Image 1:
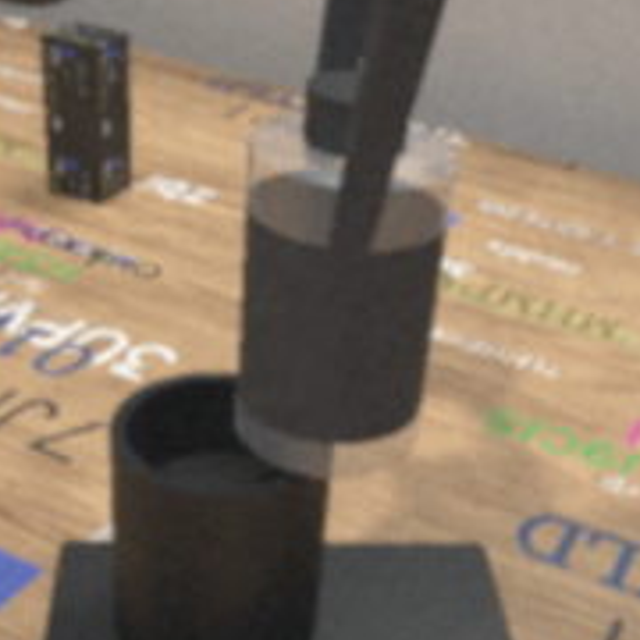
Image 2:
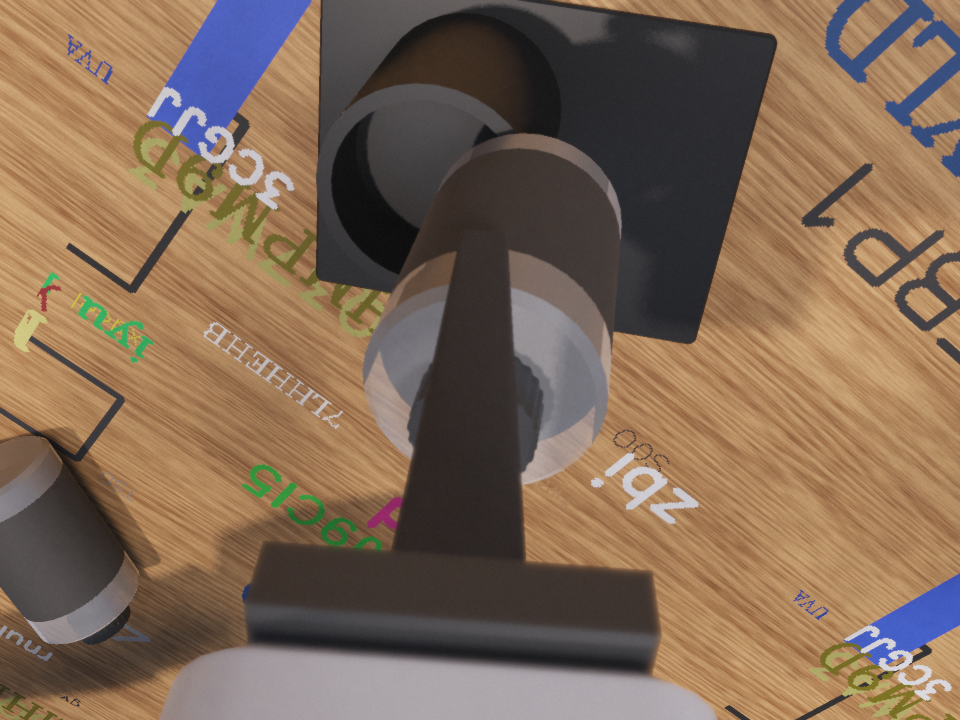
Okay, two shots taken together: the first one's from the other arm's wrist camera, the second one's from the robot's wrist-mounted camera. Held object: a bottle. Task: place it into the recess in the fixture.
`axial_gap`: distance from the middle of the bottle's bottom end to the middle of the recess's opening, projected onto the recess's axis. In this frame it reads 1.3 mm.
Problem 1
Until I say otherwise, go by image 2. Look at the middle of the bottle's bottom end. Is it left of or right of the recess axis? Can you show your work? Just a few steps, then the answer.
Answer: Leading end at (527,220), recess at (426,195)
Gap along the axis ≈ 1.3 mm
Pushed straight in, it lands at (528,217)
Its miss has a component of 103.3 px right
Scale that way ≈ 3.98 px/mm
Offset = 103.3 / 3.98 = 26.0 mm
Answer: right
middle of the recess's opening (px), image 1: (223,428)
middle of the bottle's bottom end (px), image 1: (326,429)
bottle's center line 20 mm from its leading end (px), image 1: (333,362)
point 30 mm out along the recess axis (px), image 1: (227,325)
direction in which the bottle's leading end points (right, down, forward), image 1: [-0.11, 0.83, 0.55]
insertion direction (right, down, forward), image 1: [-0.11, 0.83, 0.55]
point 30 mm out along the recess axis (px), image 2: (400,249)
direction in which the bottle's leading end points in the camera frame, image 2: [0.15, -0.54, 0.83]
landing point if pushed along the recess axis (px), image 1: (326,434)

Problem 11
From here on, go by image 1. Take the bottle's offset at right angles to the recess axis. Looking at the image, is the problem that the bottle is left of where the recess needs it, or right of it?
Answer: It's right of it.

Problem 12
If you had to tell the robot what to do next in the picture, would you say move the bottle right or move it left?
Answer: I'd say move it left.
